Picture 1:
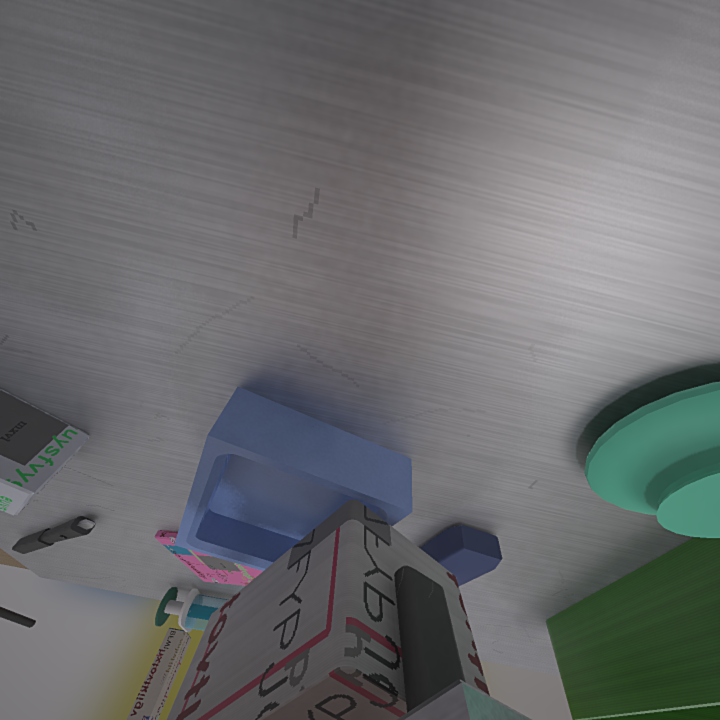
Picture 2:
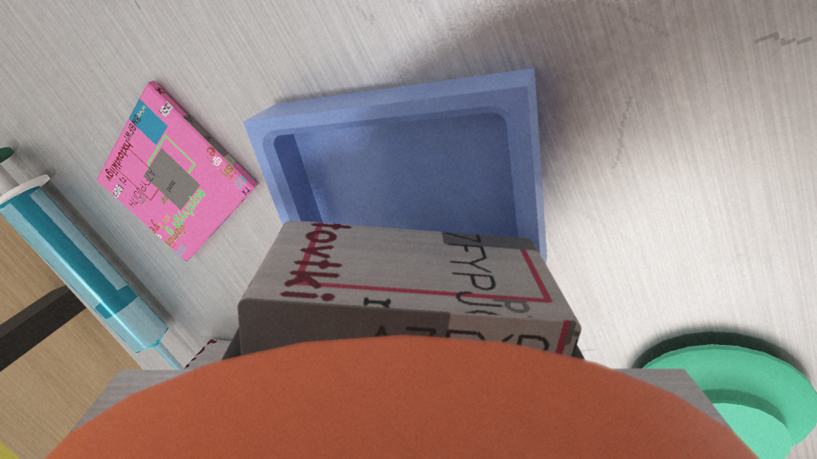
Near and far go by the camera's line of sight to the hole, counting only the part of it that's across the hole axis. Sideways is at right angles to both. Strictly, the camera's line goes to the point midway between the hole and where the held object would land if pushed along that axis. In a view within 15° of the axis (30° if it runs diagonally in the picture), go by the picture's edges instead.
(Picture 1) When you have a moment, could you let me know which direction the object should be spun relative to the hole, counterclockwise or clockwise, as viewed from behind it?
Counterclockwise
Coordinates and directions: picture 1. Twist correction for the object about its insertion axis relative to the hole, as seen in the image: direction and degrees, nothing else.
counterclockwise 16.0°
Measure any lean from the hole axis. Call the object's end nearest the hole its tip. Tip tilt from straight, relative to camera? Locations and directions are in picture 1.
20.0° away from the camera.
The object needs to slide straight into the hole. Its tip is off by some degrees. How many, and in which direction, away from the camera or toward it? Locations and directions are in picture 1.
20.0 degrees, away from the camera.
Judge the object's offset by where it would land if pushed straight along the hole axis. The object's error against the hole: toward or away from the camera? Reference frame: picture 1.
Away
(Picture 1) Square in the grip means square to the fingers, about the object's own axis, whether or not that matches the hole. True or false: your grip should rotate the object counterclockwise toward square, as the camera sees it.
True
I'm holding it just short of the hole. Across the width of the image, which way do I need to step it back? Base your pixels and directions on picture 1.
To the left.
